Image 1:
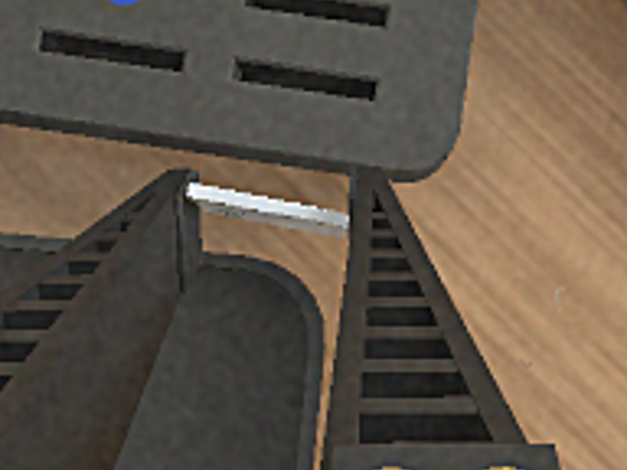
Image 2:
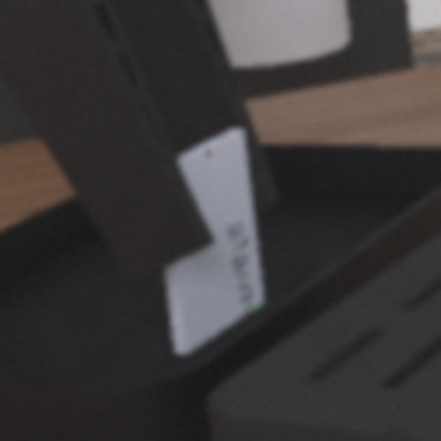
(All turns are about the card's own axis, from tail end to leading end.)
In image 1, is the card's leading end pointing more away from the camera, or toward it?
away

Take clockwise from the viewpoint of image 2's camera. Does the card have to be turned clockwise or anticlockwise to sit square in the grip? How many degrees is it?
11° anticlockwise
